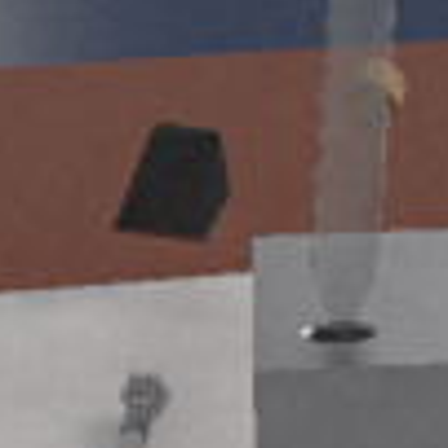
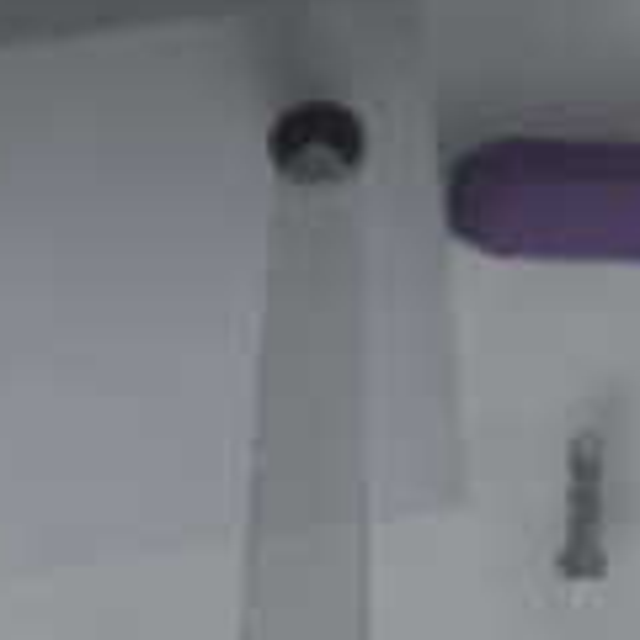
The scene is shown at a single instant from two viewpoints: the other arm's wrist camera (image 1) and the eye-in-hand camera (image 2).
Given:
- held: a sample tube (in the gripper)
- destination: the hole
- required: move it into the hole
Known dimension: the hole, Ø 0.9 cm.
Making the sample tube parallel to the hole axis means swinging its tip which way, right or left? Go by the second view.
Left

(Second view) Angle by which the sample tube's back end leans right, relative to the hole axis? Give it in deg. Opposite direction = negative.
-5
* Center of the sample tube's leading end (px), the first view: [341, 328]
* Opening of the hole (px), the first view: [340, 332]
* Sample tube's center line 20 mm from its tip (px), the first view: [350, 180]
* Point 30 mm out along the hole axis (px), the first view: [334, 106]
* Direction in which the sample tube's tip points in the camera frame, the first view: [-0.07, 0.97, 0.23]
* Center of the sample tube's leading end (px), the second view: [318, 152]
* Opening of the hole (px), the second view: [317, 144]
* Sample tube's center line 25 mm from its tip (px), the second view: [314, 300]
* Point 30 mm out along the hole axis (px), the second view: [344, 325]
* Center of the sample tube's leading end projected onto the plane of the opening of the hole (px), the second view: [318, 151]
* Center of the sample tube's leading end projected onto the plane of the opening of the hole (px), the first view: [341, 330]
